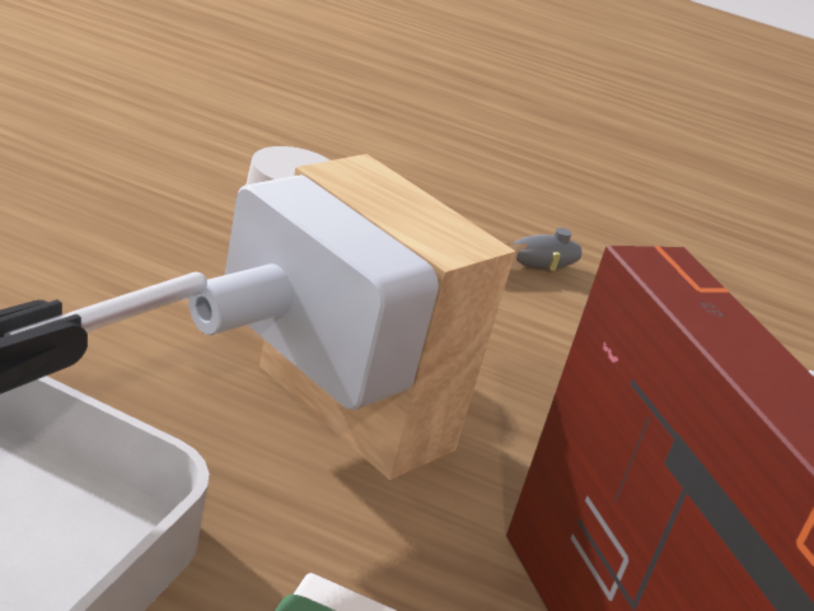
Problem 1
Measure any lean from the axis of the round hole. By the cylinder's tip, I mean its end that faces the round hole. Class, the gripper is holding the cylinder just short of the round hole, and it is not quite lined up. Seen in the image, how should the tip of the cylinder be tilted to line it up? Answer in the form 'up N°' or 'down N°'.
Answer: down 4°

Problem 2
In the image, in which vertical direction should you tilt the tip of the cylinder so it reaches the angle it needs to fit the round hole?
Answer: Down

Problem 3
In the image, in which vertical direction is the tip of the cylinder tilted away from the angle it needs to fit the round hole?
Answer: Up

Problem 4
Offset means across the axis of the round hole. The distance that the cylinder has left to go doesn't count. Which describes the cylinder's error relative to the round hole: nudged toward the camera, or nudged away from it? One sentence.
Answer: It's nudged toward the camera.

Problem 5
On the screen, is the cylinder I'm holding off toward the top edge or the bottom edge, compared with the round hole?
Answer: top

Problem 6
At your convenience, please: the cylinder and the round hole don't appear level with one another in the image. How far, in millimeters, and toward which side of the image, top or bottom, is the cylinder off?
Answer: Toward the top, 6.8 mm
